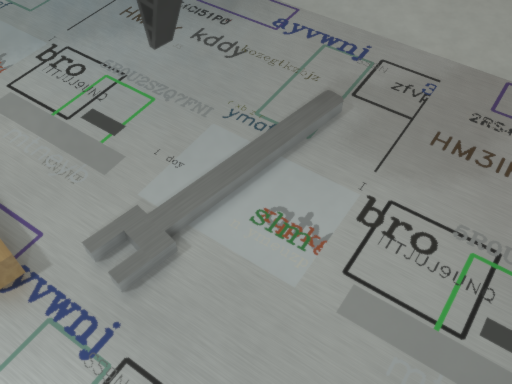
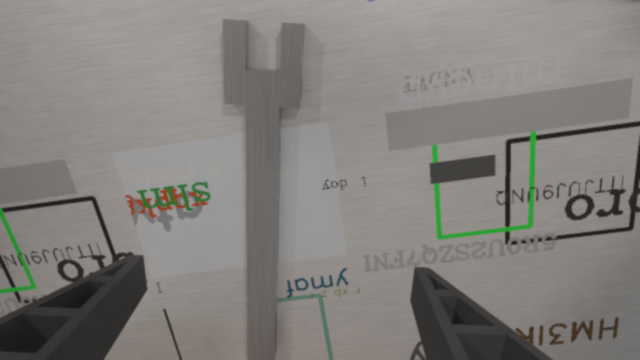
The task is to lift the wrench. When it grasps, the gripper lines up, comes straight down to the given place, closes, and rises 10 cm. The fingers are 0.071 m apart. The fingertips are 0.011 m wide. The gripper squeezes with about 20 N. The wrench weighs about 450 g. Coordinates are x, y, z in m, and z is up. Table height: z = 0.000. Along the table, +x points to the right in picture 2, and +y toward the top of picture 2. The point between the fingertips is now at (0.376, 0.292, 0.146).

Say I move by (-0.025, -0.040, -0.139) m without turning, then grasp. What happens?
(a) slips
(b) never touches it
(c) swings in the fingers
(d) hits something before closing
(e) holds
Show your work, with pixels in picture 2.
Open fingertips: (207, 203) and (322, 208)
Their height above the table: 0.007 m
Way in: clear.
The fingers overlap it by 0.004 m from their tips.
Width at the pads: 0.019 m
Once gripped, the pads press on it head-on.
Weight: about 450 g
Center of mass: (263, 202), 0.002 m horizontally from the middle of where it's gripped
The pads can hold that.
Answer: e

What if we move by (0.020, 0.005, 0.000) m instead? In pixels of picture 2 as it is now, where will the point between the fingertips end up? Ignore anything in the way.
(353, 262)

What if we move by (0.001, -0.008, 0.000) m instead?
(283, 303)

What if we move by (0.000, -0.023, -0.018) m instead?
(287, 306)

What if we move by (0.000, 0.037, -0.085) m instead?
(297, 91)

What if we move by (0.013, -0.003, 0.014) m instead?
(329, 321)

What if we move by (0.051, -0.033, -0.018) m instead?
(442, 335)

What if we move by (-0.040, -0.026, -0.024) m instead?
(173, 300)
